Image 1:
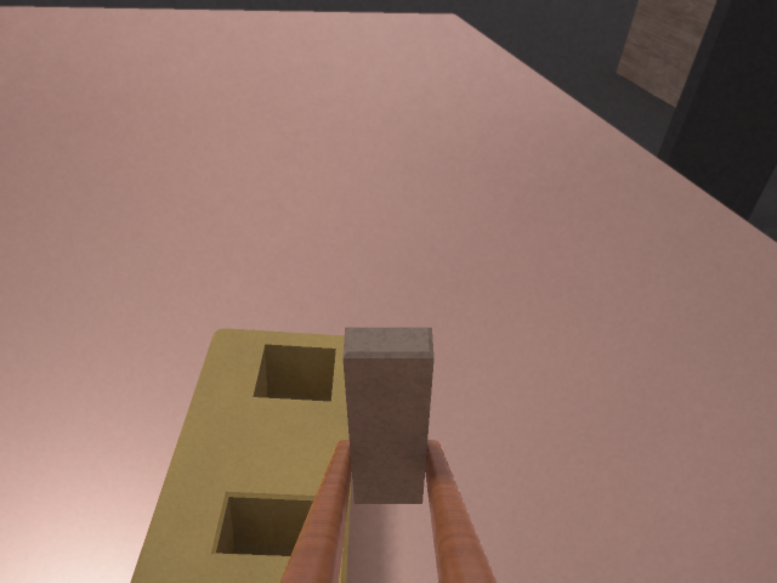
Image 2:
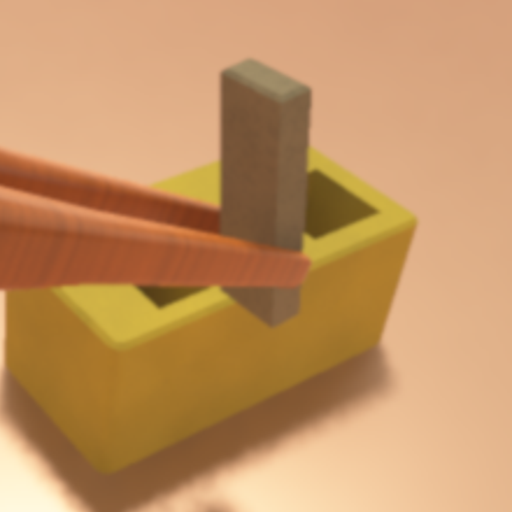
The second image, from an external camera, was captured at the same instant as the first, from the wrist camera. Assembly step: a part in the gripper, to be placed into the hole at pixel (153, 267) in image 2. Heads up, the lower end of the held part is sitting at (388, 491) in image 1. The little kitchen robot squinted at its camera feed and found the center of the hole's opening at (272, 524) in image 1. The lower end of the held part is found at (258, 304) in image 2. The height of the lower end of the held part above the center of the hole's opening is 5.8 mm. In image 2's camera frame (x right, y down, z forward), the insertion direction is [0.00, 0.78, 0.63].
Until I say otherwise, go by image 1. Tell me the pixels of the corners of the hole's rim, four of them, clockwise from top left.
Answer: (228, 494), (323, 499), (318, 555), (215, 551)

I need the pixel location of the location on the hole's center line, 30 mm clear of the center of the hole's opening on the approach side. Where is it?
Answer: (267, 439)

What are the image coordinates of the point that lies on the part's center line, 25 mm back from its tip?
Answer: (388, 430)

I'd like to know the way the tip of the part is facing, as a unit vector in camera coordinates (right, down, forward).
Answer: [0.00, 0.72, 0.69]

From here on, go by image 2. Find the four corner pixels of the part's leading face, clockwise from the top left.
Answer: (225, 293), (246, 283), (293, 316), (272, 327)

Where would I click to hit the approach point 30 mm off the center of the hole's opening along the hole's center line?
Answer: (168, 153)

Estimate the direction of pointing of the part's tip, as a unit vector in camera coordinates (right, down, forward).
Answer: [0.13, 0.78, 0.61]

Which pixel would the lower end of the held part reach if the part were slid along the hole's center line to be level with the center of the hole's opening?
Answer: (254, 326)

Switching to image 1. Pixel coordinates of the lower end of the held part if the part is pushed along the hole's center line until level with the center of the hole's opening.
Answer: (386, 505)

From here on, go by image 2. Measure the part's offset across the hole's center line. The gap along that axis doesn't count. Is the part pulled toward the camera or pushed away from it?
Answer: pulled

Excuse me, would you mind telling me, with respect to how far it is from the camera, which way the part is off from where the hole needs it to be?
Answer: Too near the camera

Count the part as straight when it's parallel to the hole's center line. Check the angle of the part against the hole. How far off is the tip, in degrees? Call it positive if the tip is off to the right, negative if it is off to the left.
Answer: +8°

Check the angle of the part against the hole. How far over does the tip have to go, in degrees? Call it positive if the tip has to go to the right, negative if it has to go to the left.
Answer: -8°

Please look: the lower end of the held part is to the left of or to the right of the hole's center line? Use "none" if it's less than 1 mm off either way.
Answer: Right

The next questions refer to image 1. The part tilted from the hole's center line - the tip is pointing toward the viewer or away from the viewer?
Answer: Away

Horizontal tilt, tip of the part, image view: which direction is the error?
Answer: Right
